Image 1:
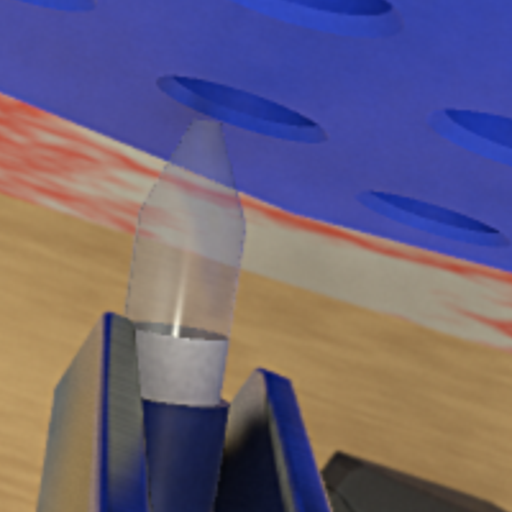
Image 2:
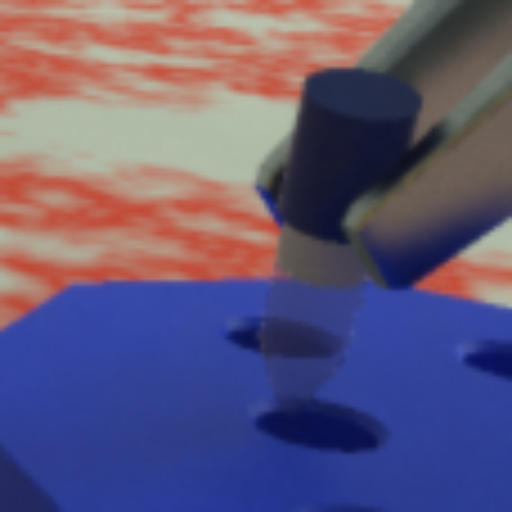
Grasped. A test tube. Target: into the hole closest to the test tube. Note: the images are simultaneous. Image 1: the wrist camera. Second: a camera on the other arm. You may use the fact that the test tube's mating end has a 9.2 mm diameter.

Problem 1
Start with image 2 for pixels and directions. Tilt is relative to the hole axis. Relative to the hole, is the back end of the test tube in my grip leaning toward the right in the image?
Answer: Yes

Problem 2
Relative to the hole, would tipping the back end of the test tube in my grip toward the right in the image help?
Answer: No

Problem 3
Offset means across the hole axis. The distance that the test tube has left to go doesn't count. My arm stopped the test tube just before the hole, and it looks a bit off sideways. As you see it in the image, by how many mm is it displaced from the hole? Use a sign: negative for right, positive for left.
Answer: +3.2 mm

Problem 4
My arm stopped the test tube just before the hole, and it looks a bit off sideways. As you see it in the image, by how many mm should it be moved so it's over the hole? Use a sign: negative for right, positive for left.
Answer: -3.2 mm

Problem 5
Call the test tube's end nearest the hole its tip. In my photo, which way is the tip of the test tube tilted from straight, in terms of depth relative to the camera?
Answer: Away from the camera

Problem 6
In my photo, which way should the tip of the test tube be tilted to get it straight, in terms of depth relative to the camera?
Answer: Toward the camera
